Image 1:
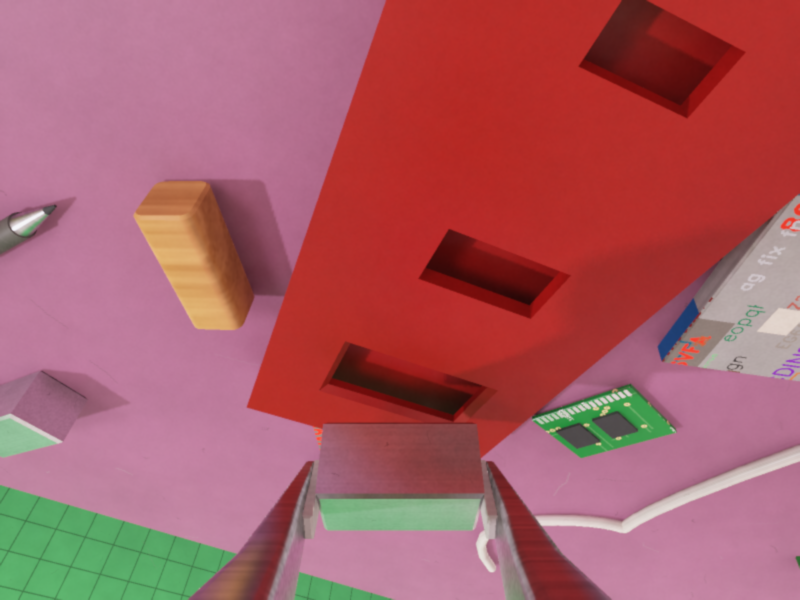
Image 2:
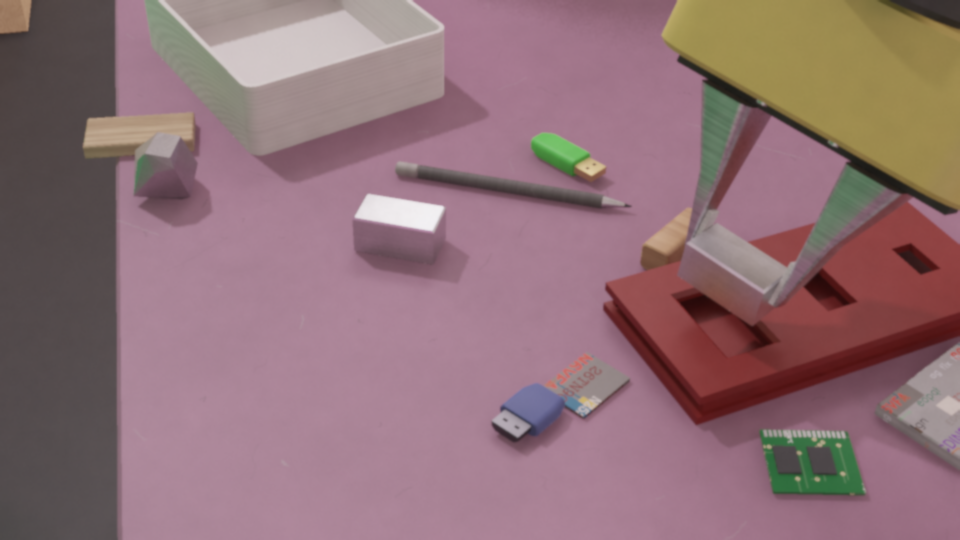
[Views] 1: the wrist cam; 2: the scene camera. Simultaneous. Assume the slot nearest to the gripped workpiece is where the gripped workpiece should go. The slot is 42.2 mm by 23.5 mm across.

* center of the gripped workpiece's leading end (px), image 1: (400, 441)
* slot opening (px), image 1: (405, 390)
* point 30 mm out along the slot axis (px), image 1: (394, 489)
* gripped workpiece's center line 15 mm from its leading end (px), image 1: (400, 494)
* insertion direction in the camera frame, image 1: [0.11, -0.73, 0.68]
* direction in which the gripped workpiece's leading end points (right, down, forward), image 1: [0.00, -0.72, 0.69]
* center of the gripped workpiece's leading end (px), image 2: (728, 290)
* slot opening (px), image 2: (724, 317)
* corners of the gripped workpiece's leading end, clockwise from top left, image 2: (679, 277), (706, 258), (777, 304), (751, 325)
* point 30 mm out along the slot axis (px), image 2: (734, 263)
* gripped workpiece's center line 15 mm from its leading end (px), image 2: (736, 265)
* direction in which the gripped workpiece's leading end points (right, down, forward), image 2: [-0.11, 0.73, 0.67]
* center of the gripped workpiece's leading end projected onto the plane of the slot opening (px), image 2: (723, 318)
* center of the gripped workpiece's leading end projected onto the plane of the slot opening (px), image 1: (405, 392)

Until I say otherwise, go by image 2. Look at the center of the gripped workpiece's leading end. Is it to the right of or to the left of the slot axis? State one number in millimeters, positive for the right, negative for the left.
-0.6

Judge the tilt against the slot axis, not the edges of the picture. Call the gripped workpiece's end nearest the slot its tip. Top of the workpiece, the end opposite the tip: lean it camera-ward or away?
Away

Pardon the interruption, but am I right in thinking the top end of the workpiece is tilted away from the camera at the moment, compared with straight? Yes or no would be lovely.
No

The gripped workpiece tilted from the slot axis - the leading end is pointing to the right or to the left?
left

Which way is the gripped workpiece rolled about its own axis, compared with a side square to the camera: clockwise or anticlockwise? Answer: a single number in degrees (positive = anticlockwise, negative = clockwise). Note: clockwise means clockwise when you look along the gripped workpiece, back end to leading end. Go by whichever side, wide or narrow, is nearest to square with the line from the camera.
-24

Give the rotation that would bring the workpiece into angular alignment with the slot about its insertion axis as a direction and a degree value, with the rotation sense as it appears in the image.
clockwise 21 deg

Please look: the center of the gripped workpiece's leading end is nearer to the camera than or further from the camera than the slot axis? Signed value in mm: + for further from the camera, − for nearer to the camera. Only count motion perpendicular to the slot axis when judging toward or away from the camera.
-1.0
